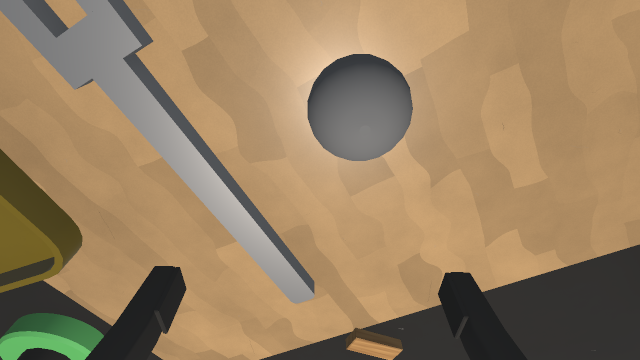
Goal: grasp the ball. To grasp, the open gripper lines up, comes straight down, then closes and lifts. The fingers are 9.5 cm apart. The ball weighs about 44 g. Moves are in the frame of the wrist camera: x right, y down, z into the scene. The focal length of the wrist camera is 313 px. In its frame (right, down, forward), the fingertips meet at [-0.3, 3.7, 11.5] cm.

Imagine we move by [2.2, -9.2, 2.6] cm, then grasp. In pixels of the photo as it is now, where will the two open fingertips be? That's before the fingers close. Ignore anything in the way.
[257, 54] and [467, 61]

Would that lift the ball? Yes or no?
No

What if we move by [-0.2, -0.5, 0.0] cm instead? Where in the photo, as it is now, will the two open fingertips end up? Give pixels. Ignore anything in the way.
[178, 264] and [435, 269]

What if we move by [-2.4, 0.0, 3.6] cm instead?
[166, 254] and [362, 258]

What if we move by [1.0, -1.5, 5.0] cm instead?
[245, 218] and [424, 222]

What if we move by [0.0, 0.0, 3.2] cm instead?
[213, 256] and [414, 260]

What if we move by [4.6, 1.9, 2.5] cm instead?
[310, 302] and [520, 306]

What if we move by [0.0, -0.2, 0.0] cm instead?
[183, 271] and [441, 276]

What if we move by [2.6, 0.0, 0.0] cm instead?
[253, 277] and [510, 282]
